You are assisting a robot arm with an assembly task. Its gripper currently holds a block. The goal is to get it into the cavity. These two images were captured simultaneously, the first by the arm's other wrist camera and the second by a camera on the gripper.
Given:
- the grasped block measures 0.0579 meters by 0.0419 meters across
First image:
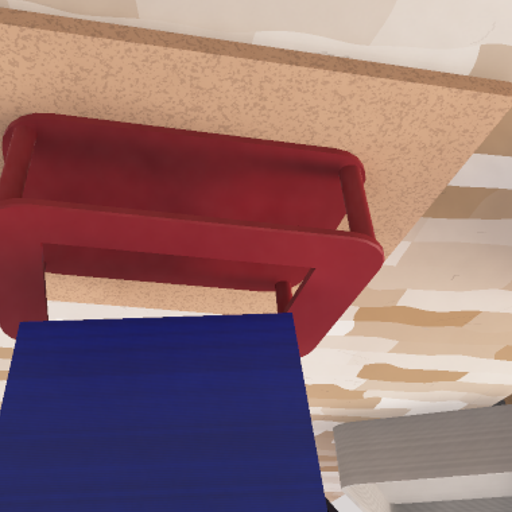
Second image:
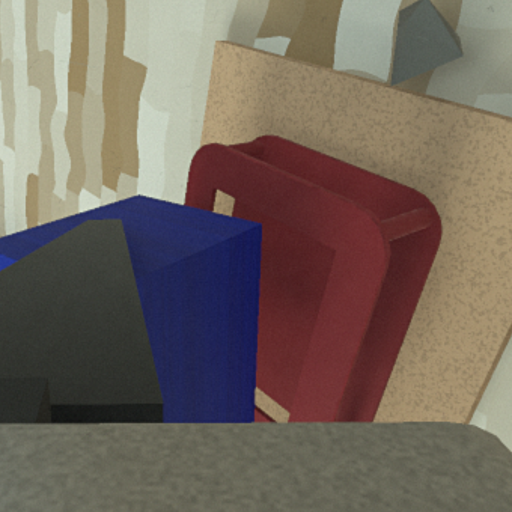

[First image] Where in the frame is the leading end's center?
(162, 366)
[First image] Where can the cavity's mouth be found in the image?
(169, 302)
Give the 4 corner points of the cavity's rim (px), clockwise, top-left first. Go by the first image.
(40, 242), (315, 268), (265, 346), (47, 330)
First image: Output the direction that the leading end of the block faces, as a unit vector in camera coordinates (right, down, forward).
[-0.04, -0.70, 0.72]
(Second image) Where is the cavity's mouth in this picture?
(248, 310)
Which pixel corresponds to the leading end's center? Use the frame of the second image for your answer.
(196, 306)
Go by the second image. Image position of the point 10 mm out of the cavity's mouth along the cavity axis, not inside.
(223, 320)
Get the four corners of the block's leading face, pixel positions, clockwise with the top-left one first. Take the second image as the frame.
(139, 194), (262, 223), (254, 421), (146, 368)
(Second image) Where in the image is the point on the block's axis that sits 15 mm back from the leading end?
(159, 325)
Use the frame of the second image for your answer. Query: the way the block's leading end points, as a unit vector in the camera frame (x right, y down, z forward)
[0.69, -0.29, 0.66]
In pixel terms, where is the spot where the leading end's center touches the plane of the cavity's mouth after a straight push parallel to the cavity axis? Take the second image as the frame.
(227, 295)
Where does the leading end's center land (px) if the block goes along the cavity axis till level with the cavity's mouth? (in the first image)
(164, 318)
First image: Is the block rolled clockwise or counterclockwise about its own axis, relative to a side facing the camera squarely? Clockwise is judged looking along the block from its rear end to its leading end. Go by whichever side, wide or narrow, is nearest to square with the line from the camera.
Counterclockwise
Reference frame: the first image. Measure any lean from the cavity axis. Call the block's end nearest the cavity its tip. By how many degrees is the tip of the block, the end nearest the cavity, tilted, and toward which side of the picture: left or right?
2° to the left
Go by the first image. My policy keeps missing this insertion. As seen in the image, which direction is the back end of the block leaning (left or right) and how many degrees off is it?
Right, 2 degrees
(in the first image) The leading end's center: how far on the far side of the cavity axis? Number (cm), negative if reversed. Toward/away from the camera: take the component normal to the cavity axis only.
0.87
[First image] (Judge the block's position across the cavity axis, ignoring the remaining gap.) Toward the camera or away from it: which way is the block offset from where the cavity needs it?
Away
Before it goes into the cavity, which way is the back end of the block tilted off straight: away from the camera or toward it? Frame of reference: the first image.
The back end is tilted 8° toward the camera.
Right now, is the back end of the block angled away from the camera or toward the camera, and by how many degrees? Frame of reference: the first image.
Toward the camera, 8 degrees
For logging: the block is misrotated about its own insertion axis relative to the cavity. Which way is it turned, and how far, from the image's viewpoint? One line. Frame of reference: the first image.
counterclockwise 10 degrees
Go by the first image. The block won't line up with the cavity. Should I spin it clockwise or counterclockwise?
Spin it 10° clockwise.
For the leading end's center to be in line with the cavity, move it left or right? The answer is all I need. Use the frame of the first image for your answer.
Right
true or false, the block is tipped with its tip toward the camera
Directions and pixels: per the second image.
false
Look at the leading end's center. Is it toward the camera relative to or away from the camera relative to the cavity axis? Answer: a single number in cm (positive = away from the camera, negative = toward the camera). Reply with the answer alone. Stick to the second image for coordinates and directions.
0.61
